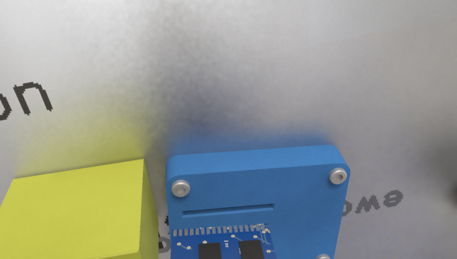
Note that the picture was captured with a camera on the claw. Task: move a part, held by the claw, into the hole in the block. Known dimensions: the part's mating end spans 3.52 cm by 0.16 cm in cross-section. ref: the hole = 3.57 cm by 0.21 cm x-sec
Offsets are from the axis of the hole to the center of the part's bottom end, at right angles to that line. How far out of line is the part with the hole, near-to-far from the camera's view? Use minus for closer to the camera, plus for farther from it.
-2.7 mm
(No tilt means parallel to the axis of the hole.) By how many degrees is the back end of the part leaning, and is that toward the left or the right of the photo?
2°, toward the left.
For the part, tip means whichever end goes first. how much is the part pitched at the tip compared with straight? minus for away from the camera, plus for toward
-6°
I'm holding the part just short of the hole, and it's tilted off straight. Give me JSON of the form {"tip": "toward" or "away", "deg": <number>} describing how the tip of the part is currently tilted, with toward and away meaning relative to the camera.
{"tip": "away", "deg": 6}
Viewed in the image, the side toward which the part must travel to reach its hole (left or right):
Right
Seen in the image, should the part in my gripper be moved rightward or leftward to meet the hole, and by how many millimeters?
Rightward, 4.4 mm
